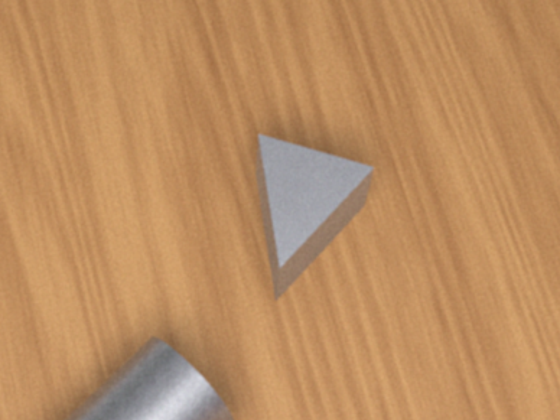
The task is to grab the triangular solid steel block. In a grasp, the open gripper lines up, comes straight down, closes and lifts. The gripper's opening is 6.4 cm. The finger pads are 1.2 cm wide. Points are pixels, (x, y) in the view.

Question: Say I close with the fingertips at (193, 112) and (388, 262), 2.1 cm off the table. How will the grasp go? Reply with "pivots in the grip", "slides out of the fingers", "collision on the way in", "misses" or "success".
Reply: success
